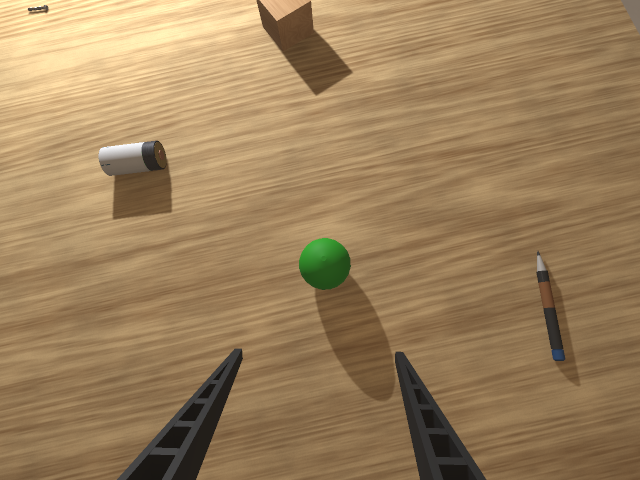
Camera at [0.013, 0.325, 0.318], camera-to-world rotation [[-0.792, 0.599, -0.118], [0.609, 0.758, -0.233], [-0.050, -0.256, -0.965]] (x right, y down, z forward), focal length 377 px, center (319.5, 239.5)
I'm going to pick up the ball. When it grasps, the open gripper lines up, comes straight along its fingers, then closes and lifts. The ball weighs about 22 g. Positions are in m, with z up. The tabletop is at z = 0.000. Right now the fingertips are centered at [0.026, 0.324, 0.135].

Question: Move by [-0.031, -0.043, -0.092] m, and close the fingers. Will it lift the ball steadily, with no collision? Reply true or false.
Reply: false

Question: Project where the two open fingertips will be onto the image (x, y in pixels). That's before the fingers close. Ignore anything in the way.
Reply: [274, 274] and [370, 275]

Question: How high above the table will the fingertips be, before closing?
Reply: 0.043 m
